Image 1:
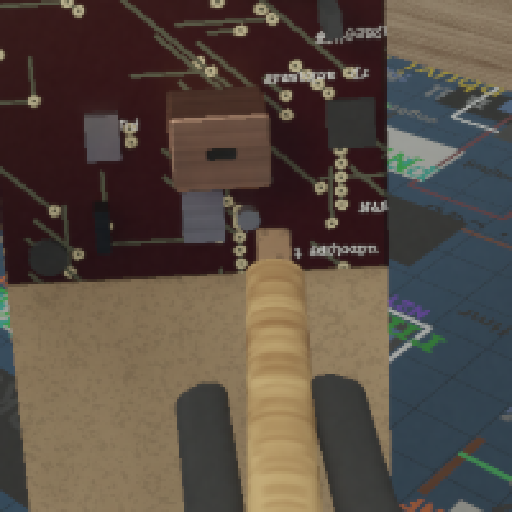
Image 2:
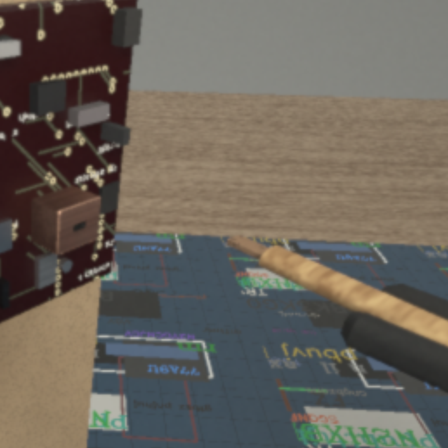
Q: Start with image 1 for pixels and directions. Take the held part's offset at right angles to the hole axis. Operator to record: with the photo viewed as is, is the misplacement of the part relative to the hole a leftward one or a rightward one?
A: Rightward
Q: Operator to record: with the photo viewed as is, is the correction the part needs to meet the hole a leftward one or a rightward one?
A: Leftward
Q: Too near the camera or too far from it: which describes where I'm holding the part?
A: Too near the camera.
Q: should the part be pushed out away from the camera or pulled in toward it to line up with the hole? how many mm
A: pushed out away from the camera, 10 mm
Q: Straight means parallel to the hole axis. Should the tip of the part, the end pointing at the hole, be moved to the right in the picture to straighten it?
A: No
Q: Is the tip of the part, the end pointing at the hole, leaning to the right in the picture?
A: Yes
